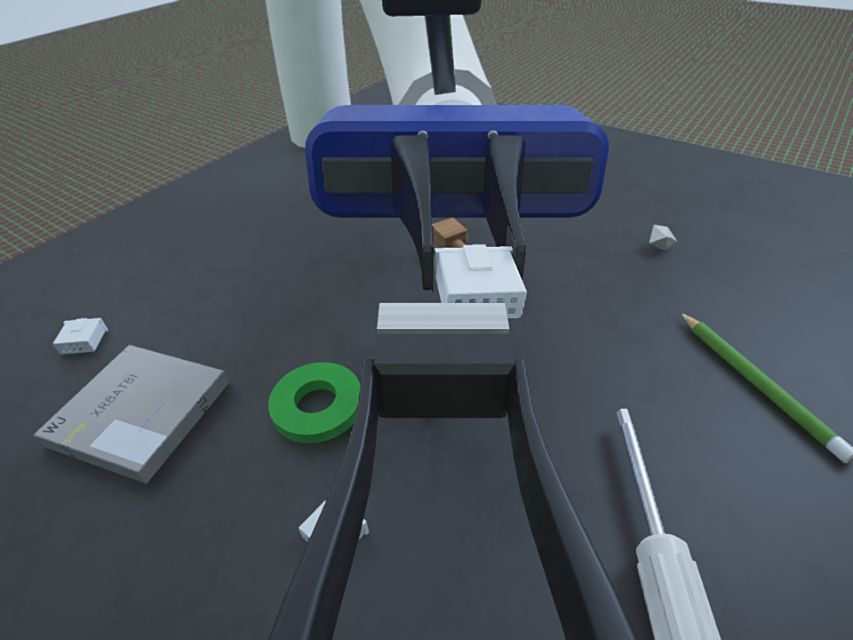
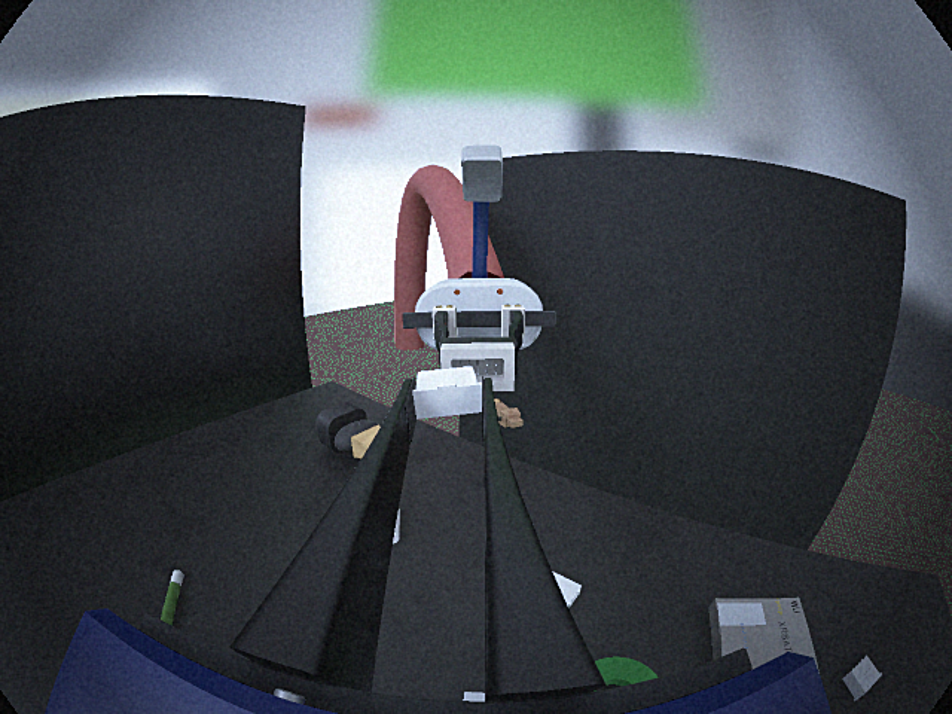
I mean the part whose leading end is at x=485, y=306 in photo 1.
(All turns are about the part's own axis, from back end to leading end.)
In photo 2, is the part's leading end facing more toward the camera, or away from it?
away
